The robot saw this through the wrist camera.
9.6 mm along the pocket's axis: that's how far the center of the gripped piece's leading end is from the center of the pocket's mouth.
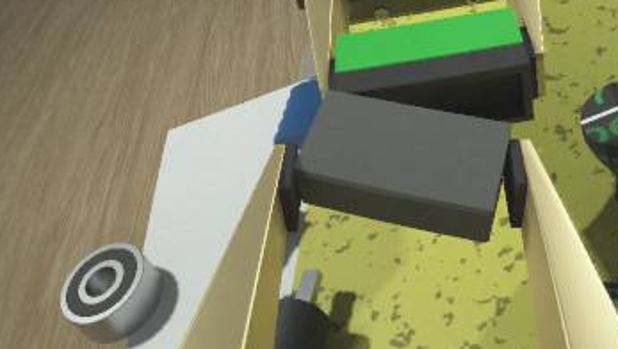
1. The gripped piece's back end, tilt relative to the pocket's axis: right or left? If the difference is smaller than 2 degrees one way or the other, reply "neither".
Left

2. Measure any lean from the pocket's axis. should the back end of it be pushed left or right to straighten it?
right

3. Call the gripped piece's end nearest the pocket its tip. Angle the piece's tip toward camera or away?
away

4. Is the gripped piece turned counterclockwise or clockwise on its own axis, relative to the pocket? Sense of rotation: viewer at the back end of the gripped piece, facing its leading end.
Clockwise

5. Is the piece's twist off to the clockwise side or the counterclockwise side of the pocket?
clockwise

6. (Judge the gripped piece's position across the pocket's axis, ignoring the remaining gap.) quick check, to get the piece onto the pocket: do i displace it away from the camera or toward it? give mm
away from the camera, 4.5 mm

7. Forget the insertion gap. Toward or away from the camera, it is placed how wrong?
Too much toward the camera

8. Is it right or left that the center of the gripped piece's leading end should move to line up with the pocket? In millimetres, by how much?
Right, 4.6 mm

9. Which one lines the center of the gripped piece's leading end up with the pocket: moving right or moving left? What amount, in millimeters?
Right, 4.6 mm

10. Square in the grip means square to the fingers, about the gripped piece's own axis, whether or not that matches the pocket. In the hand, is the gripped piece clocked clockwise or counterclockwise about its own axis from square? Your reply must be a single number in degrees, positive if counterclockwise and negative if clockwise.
+2

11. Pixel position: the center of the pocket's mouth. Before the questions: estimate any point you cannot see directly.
(436, 109)

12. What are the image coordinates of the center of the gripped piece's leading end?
(419, 123)

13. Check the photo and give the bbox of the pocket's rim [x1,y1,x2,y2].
[344, 72, 525, 143]

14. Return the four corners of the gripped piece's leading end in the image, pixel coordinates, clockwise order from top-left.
(332, 90), (509, 122), (505, 153), (337, 121)

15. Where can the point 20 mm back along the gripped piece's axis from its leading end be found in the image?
(396, 192)

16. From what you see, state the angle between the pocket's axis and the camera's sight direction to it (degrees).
40 degrees

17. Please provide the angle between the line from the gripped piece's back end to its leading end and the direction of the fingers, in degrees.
19 degrees

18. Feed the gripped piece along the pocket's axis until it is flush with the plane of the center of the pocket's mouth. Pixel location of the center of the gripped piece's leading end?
(417, 97)
